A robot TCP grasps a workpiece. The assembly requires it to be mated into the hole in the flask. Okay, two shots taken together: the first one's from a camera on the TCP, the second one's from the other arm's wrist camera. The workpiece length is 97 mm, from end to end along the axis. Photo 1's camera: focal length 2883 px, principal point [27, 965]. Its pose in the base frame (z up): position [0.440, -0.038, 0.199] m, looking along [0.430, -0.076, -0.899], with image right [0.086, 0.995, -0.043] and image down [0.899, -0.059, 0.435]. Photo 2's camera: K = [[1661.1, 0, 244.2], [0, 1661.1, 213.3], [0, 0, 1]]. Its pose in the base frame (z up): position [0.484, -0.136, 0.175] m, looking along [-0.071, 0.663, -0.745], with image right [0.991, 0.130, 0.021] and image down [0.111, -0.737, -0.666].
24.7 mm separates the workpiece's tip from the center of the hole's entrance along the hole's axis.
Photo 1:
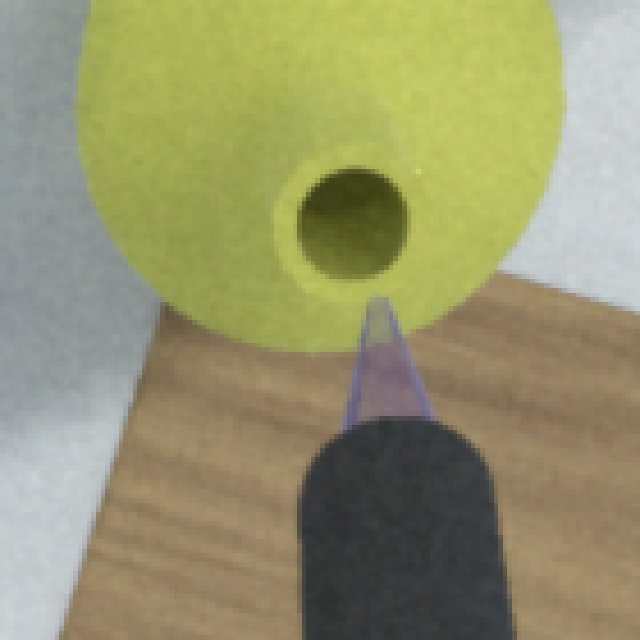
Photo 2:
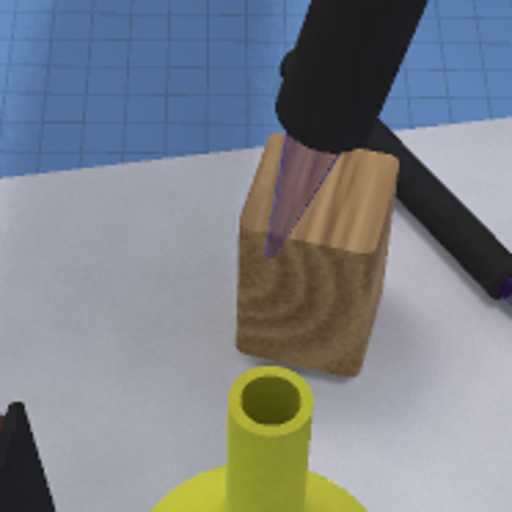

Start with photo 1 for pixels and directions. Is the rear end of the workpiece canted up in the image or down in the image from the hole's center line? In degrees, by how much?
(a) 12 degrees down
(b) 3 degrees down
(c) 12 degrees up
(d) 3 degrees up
a
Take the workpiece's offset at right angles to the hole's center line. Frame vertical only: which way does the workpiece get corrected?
Toward the bottom
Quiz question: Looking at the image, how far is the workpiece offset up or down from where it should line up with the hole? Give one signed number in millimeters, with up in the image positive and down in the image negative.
+1 mm
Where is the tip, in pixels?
[378, 306]
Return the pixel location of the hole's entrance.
[352, 225]
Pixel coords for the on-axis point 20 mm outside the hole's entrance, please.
[374, 301]
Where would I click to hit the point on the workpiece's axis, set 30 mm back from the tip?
[404, 603]
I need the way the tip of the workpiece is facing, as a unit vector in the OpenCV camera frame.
[0.06, -0.61, 0.79]
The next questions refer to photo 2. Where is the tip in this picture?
[270, 253]
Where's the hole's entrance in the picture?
[270, 400]
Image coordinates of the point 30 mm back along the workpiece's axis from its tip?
[351, 46]
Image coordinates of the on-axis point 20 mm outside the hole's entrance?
[277, 284]
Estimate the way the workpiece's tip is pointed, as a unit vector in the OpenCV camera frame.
[-0.22, 0.60, 0.77]
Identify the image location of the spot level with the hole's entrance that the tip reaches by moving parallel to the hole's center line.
[263, 400]
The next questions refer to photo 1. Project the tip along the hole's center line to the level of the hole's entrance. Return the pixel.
[350, 210]
